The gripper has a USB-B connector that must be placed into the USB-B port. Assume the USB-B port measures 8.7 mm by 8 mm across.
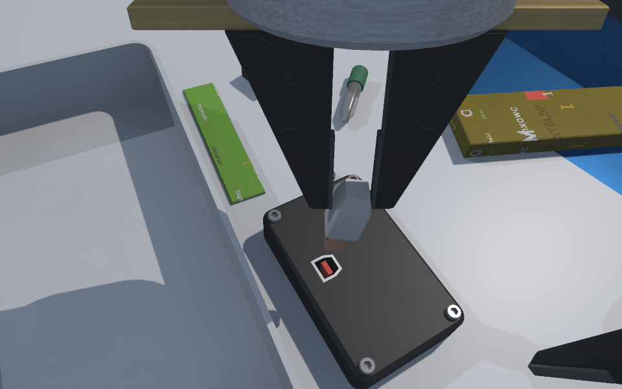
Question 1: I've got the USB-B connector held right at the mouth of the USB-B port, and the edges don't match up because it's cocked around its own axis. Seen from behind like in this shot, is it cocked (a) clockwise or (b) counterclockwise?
a

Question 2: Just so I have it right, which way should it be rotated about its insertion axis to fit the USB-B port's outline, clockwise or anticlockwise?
Anticlockwise

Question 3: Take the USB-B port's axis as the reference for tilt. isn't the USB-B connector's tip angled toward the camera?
yes

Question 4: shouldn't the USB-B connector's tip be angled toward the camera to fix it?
no

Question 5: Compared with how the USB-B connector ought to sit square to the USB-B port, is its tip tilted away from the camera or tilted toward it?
Toward it

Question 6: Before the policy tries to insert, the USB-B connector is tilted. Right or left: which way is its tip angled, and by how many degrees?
Left, 7 degrees
